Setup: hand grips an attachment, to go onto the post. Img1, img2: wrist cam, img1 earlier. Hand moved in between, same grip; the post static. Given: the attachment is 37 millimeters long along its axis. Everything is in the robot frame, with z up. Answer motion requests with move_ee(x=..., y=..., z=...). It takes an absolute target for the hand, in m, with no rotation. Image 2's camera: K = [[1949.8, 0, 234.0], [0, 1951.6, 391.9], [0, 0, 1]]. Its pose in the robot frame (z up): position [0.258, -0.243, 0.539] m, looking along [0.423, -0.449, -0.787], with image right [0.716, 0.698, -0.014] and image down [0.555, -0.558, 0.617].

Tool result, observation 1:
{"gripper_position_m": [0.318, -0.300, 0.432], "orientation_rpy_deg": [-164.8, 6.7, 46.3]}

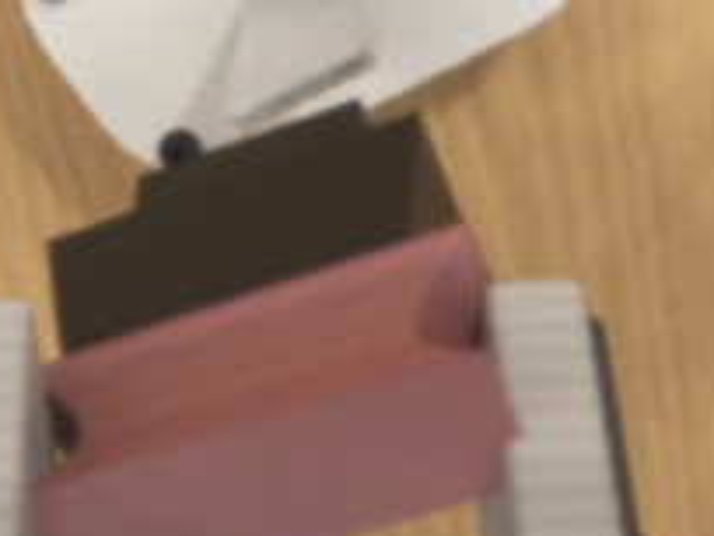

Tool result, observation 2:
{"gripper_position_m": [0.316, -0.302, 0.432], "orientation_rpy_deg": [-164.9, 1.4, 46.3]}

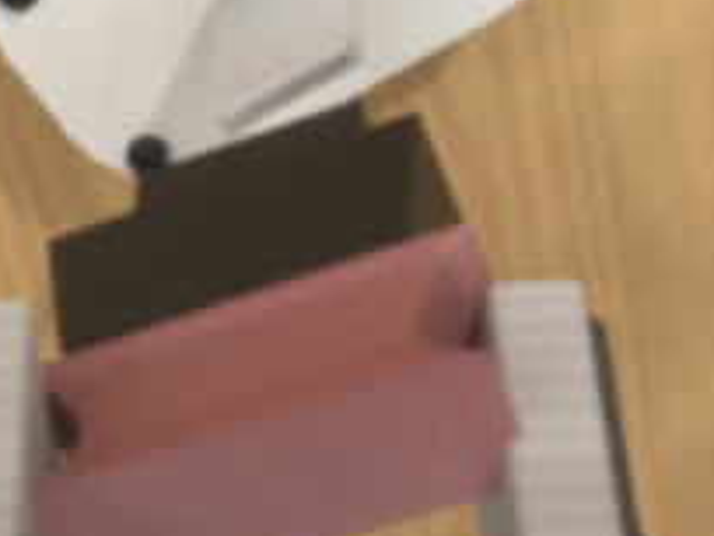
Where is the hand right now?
[0.316, -0.302, 0.432]

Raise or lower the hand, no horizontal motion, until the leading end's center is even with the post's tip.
move_ee(x=0.316, y=-0.302, z=0.421)
